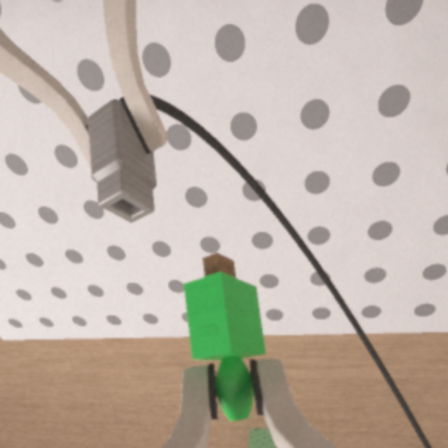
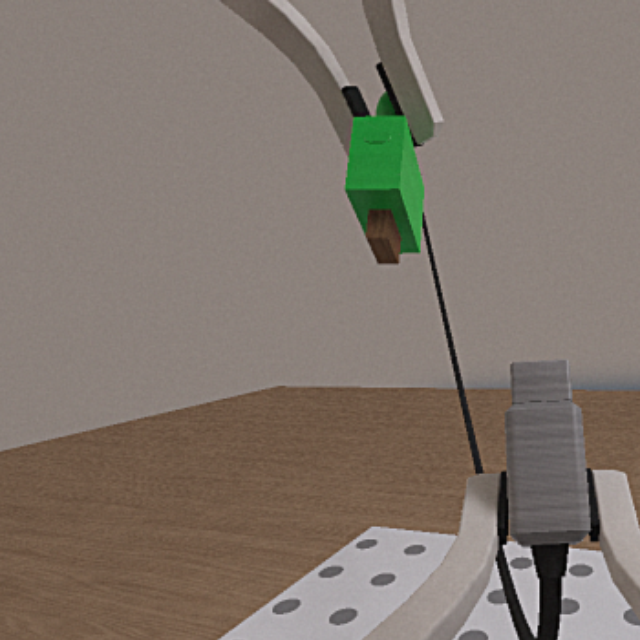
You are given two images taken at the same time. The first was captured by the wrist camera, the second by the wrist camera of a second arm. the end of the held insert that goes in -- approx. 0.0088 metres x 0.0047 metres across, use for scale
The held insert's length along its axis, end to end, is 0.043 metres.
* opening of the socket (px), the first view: (127, 208)
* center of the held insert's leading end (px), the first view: (218, 258)
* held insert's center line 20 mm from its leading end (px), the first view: (227, 332)
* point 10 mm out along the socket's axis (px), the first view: (129, 236)
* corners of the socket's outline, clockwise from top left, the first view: (111, 206), (122, 199), (142, 211), (131, 217)
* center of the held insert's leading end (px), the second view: (382, 251)
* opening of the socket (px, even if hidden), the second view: (539, 374)
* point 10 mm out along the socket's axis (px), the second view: (536, 329)
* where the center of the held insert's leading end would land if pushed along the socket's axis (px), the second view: (380, 380)
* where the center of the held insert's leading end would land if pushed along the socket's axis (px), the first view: (205, 163)
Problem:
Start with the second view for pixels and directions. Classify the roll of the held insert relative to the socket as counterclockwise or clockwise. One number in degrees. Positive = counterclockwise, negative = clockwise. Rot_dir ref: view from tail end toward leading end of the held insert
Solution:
0
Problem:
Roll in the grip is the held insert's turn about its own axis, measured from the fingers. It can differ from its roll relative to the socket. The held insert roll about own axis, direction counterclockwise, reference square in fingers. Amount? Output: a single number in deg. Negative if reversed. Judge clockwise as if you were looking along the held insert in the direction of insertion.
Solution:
29
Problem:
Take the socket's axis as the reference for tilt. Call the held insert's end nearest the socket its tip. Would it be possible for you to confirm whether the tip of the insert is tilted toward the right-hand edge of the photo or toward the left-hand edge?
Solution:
It is tilted toward the left-hand edge.
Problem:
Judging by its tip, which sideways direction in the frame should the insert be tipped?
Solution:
Right
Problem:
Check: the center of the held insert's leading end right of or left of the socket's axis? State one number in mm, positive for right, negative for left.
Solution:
-31.9
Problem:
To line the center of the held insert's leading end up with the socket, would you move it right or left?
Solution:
right
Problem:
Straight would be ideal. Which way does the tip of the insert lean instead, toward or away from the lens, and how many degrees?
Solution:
Toward the lens, 4°
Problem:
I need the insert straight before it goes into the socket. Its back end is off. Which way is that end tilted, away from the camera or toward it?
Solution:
Away from the camera.
